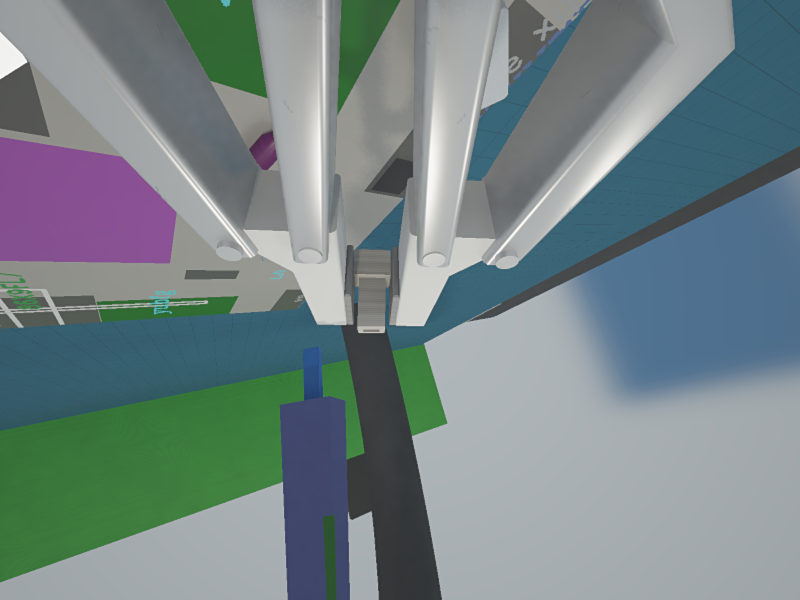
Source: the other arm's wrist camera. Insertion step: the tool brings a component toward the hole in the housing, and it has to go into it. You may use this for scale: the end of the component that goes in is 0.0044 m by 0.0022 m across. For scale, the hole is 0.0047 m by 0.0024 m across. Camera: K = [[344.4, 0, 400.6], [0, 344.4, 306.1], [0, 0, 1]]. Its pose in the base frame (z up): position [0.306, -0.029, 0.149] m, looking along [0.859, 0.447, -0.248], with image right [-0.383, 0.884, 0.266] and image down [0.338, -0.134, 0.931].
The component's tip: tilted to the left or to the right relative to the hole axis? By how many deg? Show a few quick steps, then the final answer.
Tip at [312, 348]
50 mm back along its center line: [319, 572]
If it were straight, that would be at [294, 571]
The difference has a component of 26.1 px to the right
At about 4.77 px/mm, that's 26.1 / 4.77 = 5.5 mm
Its back end leans asin(5.5 / 50) = 6° that way, so its tip points to the left
=> 6° left
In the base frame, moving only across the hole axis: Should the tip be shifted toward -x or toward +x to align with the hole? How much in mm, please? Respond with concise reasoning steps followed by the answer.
Move to the right ≈ 15.9 mm, along [-0.22, 0.94, 0.27]
Move away from the viewer ≈ -0.9 mm, along [0.98, 0.21, 0.06]
x: 15.9 × -0.22 + -0.9 × 0.98 = -4.4 mm
=> 4.4 mm -x
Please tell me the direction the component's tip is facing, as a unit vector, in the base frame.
[0.08, 0.18, -0.98]
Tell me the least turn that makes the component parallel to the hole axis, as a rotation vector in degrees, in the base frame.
[5, 4, 1]
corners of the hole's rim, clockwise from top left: [362, 329], [379, 329], [379, 332], [362, 331]
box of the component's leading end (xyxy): [302, 346, 321, 351]
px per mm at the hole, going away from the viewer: 1.1
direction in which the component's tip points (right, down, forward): [-0.13, -0.91, 0.39]
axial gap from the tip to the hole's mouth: 5.5 mm
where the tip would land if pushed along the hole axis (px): [313, 329]
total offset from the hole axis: 15.9 mm
